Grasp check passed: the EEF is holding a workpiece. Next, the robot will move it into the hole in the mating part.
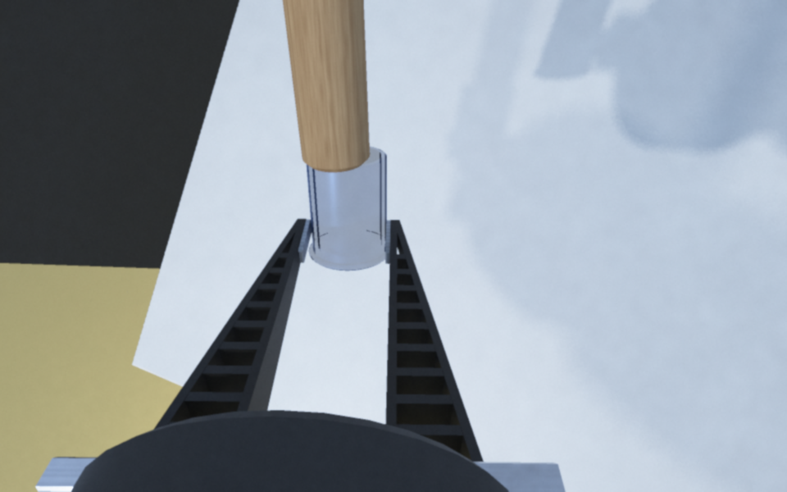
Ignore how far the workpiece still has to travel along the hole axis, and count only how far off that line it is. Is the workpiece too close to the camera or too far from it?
Too close
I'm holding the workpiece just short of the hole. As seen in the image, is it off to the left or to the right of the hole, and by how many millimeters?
To the left, 3.1 mm
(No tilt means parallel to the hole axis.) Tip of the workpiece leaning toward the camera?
No
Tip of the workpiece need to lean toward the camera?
Yes
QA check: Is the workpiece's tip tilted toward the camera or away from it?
The tip is tilted 5° away from the camera.
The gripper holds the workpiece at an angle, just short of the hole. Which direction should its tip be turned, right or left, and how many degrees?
Left, 2 degrees
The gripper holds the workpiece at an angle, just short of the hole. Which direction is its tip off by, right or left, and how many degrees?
Right, 2 degrees
